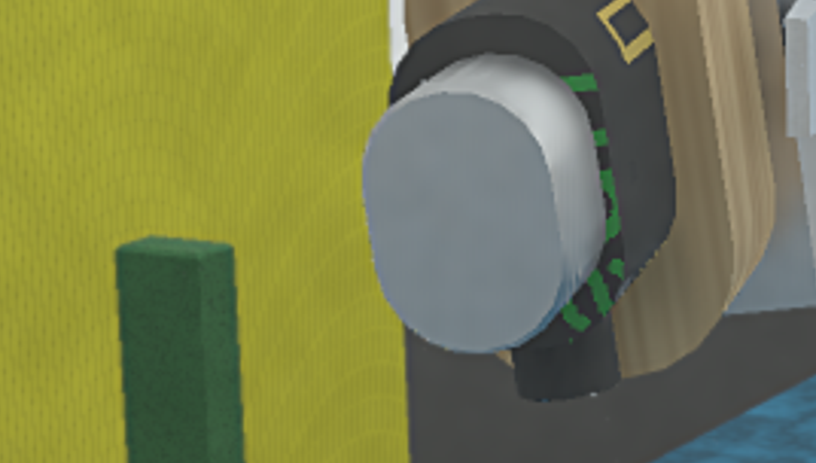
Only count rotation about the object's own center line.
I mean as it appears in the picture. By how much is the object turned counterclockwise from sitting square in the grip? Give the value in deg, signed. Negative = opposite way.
7
